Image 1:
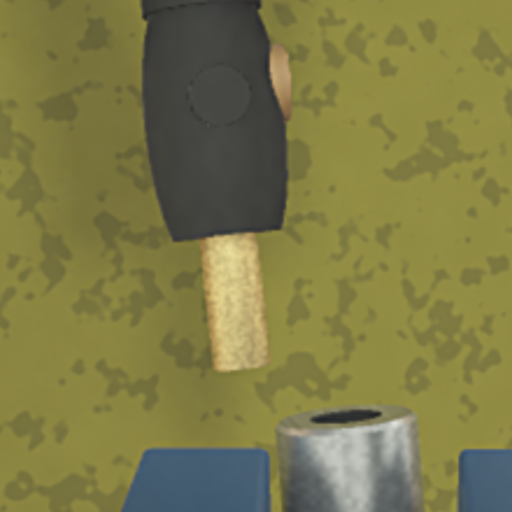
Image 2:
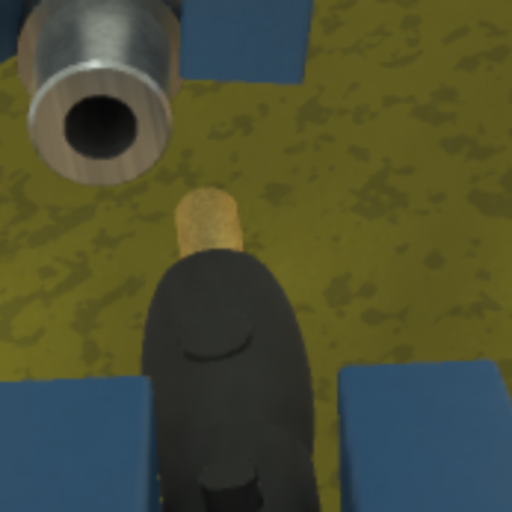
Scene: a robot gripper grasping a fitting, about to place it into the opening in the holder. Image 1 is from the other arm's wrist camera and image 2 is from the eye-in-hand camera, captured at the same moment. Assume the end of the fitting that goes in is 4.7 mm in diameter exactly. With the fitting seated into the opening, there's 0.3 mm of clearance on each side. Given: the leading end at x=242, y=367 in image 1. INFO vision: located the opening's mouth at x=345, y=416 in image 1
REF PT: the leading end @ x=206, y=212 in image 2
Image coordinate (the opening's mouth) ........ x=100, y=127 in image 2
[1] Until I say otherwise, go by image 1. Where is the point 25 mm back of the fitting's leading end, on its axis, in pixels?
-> x=207, y=57
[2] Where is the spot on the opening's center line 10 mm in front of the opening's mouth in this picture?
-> x=334, y=286
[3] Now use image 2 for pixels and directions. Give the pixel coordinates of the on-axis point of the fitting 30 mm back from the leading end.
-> x=239, y=494
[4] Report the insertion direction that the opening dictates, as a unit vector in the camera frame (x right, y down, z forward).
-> [-0.05, -0.44, 0.90]
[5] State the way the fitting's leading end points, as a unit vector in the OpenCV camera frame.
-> [-0.08, -0.49, 0.87]
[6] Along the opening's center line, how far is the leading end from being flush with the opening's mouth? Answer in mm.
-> 3.8 mm
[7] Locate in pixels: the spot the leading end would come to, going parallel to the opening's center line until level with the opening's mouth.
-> x=205, y=186
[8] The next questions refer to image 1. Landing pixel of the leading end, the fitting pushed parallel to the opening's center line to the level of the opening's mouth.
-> x=246, y=414
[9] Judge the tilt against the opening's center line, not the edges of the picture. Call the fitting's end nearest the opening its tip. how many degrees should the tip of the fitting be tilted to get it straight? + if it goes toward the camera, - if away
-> -3°
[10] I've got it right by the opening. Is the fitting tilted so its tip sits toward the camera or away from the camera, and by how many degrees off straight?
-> Tip toward the camera, 3°
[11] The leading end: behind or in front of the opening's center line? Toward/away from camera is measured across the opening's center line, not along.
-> behind
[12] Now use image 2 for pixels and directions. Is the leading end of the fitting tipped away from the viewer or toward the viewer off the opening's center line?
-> toward
